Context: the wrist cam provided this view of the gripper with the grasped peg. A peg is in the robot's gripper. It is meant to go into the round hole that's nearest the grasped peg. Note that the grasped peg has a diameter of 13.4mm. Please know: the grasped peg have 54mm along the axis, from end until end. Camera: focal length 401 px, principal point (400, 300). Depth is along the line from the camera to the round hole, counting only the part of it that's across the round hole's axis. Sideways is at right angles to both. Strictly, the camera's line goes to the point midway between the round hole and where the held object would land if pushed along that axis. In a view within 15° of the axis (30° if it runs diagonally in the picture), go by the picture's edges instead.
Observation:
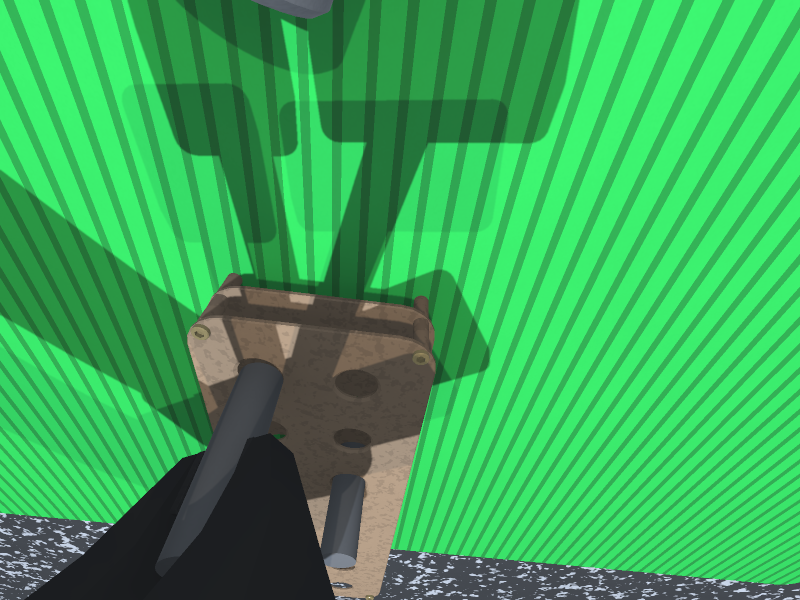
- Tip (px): (261, 378)
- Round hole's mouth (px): (258, 375)
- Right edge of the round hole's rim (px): (279, 382)
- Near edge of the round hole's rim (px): (264, 362)
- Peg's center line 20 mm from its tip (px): (241, 432)
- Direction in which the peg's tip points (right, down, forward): [-0.02, -0.56, 0.83]
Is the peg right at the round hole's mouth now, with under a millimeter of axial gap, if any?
Yes
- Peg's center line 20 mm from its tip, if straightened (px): (238, 434)
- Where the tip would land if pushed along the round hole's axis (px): (262, 376)
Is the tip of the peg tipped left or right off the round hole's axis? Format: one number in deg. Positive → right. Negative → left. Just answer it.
-1.7
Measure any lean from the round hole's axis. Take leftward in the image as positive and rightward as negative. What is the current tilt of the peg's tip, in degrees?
1.7°
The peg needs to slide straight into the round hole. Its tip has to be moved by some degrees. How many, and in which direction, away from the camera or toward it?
4.8 degrees, toward the camera.
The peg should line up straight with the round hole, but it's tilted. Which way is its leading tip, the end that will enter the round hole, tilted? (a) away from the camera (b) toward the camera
a
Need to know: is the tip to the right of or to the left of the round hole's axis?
Right
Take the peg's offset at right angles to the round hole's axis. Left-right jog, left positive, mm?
1 mm
